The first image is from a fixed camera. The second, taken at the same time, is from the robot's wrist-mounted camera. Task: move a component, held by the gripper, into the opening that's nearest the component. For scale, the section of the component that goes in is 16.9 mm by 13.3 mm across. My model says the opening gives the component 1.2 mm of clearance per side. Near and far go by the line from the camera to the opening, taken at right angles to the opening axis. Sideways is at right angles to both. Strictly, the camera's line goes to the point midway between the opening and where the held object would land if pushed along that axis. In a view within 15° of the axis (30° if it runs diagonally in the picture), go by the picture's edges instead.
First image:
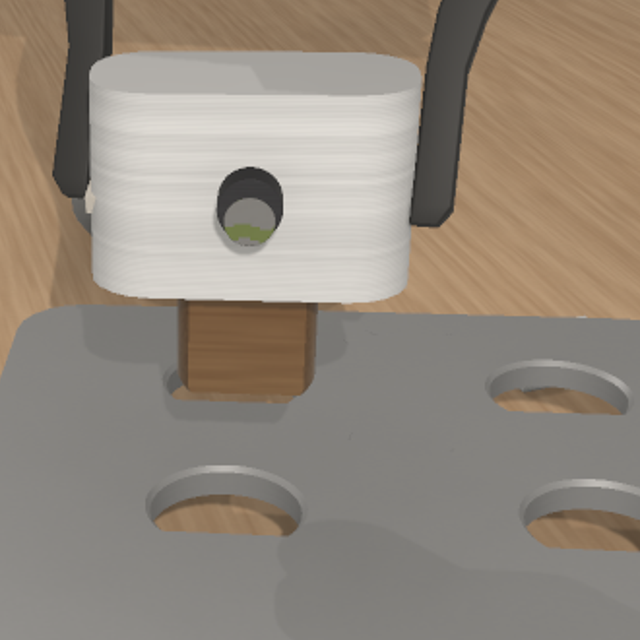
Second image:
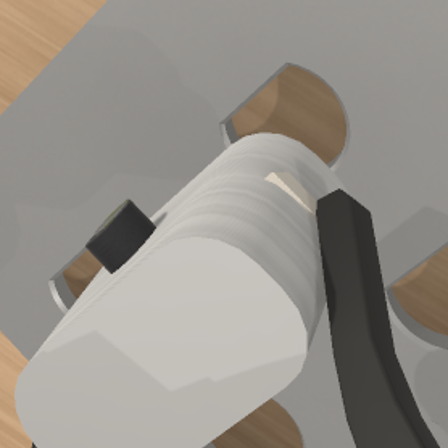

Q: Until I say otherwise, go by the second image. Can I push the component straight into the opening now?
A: Not yet. Shift the component 2 mm left and 3 mm toward the camera. Then push it straight in.
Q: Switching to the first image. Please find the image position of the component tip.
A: x=245, y=377
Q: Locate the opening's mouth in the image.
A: x=226, y=505
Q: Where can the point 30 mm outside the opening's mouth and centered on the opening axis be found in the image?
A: x=230, y=289
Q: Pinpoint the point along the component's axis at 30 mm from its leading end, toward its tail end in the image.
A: x=251, y=146
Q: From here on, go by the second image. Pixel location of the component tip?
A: x=254, y=196
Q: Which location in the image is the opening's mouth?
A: x=282, y=125
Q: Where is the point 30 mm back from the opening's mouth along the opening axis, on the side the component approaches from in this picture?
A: x=223, y=221
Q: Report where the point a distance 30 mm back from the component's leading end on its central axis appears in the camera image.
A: x=180, y=323
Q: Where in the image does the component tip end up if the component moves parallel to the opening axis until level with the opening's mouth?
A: x=284, y=144
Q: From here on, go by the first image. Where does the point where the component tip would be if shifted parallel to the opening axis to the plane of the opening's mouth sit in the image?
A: x=242, y=496
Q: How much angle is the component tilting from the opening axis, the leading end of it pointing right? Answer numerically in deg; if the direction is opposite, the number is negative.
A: 0
